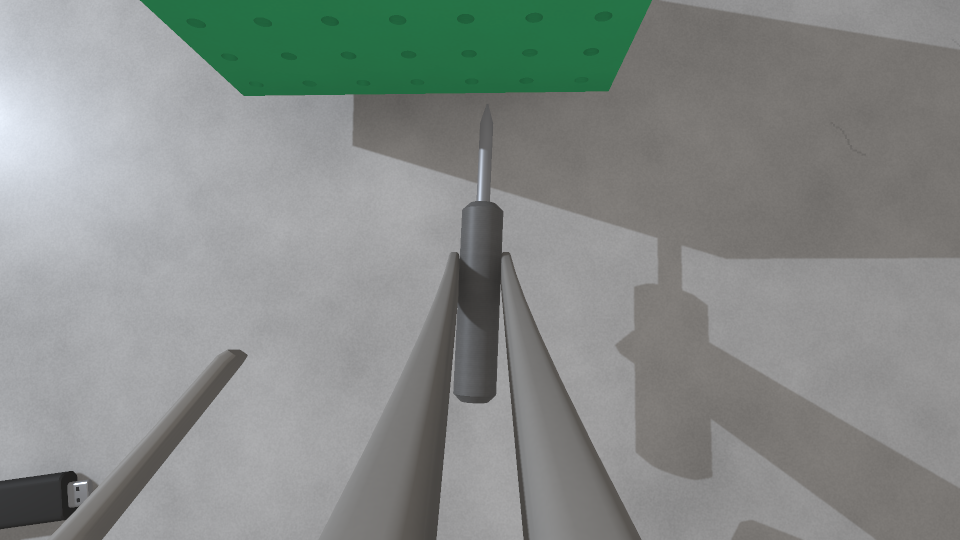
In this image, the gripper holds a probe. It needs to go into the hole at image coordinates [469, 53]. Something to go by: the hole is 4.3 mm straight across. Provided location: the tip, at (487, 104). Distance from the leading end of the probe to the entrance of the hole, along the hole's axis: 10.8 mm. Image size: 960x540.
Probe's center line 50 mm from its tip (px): (479, 275)
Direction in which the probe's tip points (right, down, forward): [0.04, -0.99, 0.12]
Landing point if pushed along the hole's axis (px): (487, 68)
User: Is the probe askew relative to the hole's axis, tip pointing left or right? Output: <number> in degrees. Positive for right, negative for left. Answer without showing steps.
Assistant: 3
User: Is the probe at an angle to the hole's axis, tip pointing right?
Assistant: Yes
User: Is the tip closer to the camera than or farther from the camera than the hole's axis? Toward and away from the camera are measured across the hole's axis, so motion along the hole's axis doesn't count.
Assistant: Farther
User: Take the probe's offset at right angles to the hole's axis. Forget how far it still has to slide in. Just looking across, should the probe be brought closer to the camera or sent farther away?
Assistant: closer
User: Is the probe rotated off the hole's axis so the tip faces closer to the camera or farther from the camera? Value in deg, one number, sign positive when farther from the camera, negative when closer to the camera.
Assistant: 1
